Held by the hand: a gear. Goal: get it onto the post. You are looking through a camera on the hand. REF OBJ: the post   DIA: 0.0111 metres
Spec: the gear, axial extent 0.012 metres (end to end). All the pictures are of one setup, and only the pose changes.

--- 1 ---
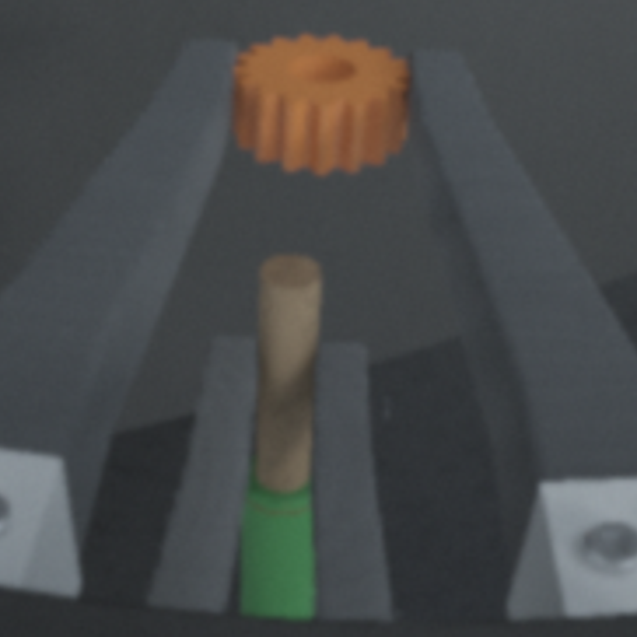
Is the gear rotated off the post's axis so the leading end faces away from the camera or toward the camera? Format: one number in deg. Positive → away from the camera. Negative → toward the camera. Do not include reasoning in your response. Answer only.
0
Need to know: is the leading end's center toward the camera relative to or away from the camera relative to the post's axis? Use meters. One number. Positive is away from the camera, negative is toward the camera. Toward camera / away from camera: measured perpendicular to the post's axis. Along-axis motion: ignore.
0.0000
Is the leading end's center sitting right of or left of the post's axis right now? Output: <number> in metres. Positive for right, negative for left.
0.0039

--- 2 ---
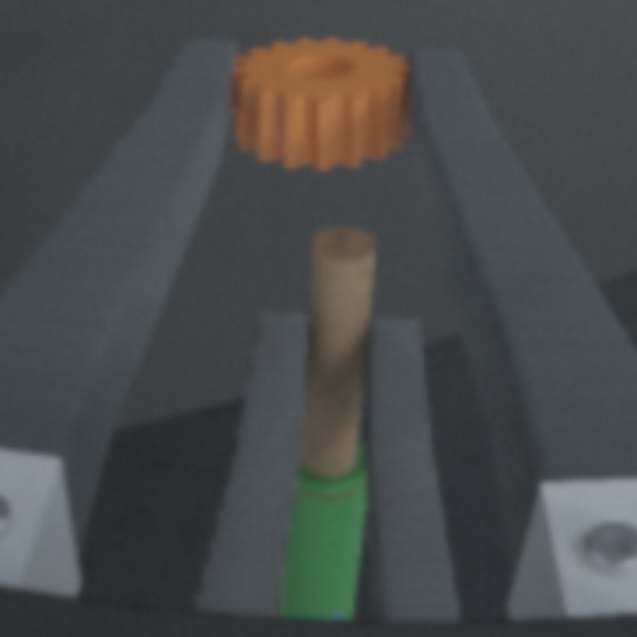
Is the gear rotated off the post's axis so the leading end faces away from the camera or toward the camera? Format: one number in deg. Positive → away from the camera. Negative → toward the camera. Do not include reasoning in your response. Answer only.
-3
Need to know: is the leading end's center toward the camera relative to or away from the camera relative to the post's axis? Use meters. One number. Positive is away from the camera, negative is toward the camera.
0.0023
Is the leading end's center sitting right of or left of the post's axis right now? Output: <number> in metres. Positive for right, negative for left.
-0.0052

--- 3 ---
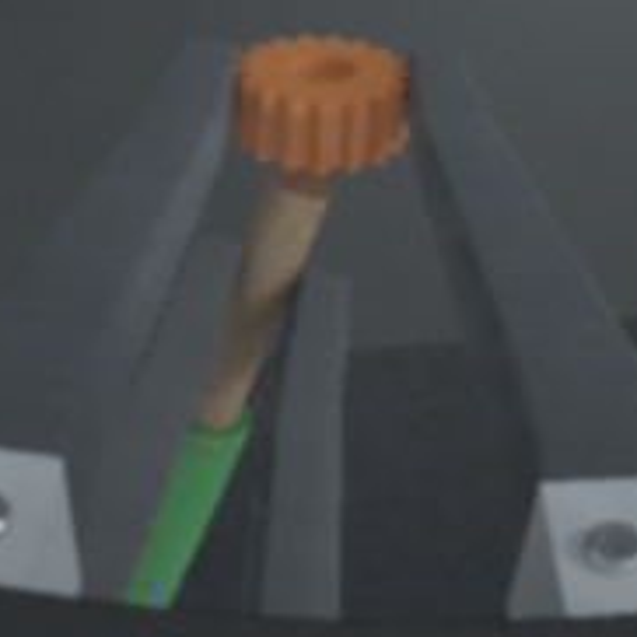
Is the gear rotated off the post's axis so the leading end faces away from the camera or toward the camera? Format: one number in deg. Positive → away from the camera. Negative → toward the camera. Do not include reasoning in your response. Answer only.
6
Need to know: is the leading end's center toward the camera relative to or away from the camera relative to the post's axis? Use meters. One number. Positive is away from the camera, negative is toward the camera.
0.0021

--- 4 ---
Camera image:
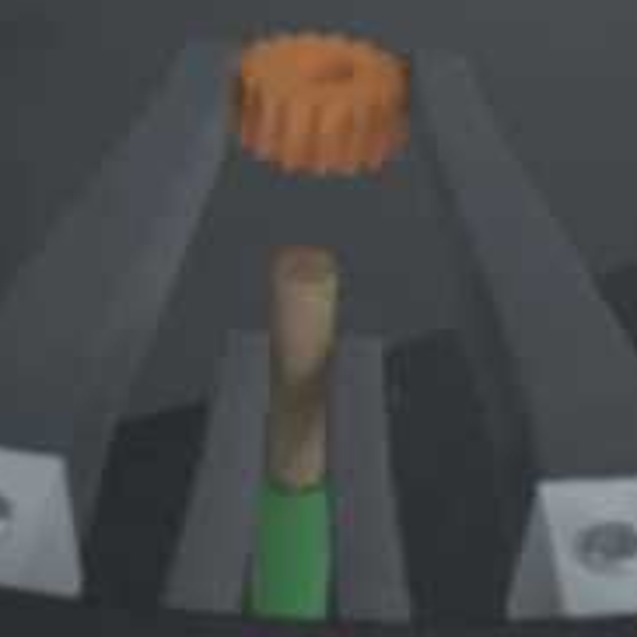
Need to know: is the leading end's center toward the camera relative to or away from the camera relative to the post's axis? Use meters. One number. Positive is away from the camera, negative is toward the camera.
0.0024
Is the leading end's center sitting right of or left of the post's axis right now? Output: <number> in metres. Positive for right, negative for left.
0.0008

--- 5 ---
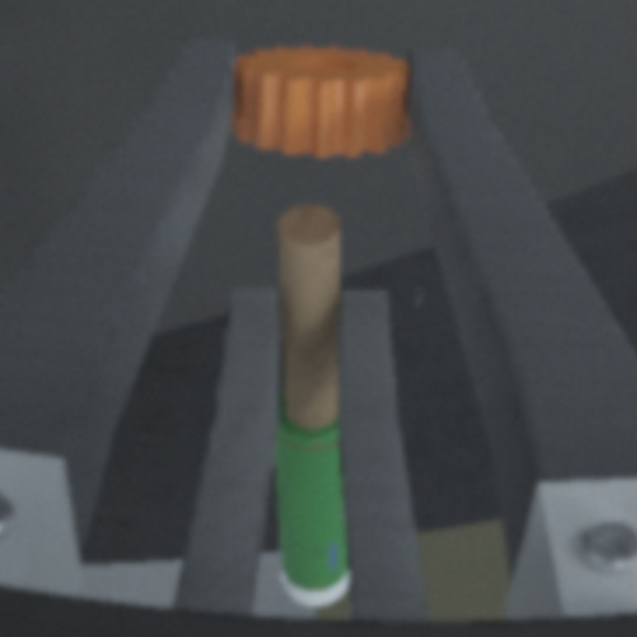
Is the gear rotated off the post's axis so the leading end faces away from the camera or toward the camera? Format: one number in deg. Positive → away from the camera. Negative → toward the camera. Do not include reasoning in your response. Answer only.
-21
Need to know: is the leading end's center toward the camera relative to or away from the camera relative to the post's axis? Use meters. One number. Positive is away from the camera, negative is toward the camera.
-0.0013
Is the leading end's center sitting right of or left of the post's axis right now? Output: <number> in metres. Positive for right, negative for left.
0.0022
